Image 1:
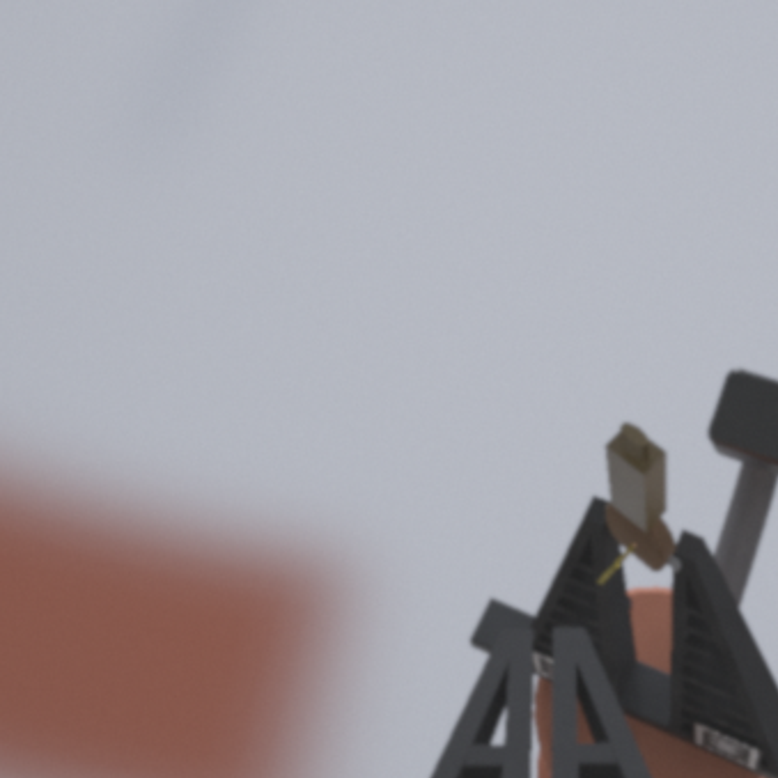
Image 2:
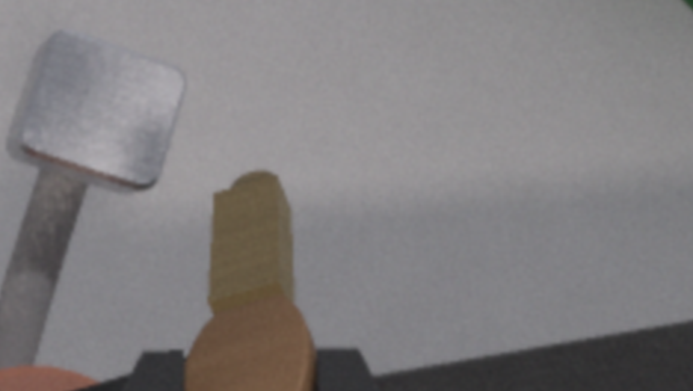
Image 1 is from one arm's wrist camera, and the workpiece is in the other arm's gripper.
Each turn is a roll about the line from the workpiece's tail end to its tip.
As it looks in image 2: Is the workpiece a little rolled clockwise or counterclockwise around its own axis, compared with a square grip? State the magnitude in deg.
counterclockwise, 18°
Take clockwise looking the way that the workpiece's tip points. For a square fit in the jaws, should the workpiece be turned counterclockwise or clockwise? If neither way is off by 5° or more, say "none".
clockwise
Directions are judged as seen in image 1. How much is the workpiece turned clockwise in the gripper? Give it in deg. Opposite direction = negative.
+18
